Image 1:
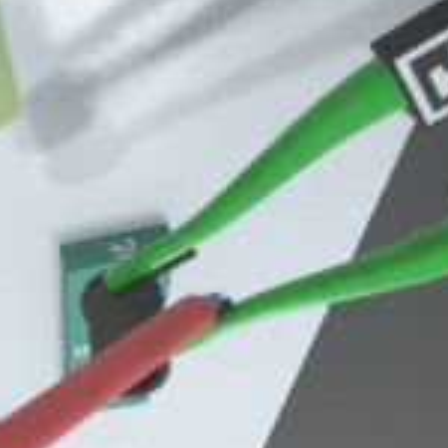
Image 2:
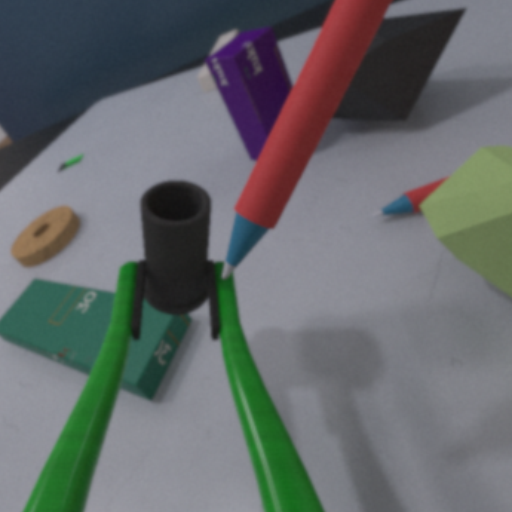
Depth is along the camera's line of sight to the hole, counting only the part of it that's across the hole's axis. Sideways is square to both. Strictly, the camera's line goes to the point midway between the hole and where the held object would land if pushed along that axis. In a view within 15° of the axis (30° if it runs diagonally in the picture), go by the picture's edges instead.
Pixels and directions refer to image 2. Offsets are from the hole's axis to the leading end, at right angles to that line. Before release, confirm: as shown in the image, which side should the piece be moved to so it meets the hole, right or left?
Left
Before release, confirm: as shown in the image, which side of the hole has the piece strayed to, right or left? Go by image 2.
Right
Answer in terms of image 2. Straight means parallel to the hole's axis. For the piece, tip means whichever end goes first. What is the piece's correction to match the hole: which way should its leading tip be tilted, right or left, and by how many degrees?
Right, 22 degrees
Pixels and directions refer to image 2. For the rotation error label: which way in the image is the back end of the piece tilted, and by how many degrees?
Right, 22°
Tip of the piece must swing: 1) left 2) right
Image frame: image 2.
2
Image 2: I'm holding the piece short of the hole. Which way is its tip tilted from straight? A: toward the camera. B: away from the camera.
A
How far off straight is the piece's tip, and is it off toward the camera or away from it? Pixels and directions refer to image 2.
27°, toward the camera
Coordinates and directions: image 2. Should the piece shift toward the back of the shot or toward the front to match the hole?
Toward the back
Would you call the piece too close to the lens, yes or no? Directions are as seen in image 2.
Yes
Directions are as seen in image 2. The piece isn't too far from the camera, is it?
No, it isn't.
